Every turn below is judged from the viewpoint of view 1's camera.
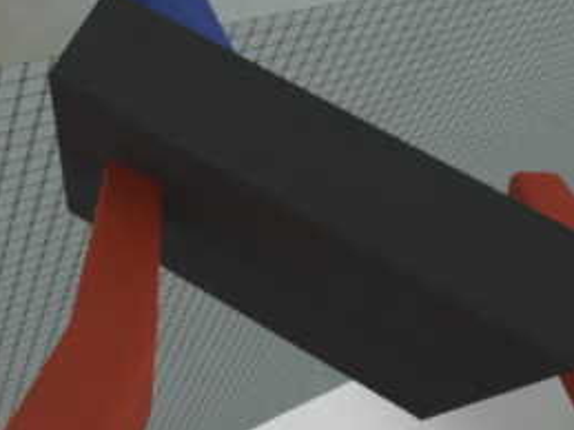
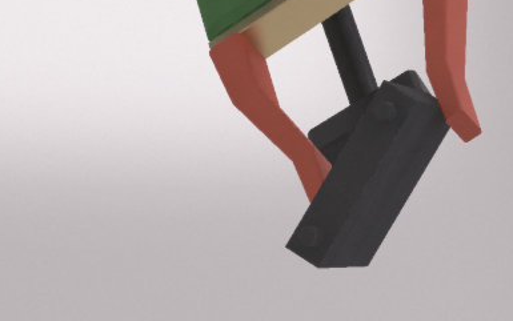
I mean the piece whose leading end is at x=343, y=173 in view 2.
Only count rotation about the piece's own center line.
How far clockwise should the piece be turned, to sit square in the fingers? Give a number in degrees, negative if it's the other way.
-26.6
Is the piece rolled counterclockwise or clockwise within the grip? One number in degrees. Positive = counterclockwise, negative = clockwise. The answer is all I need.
-26.6
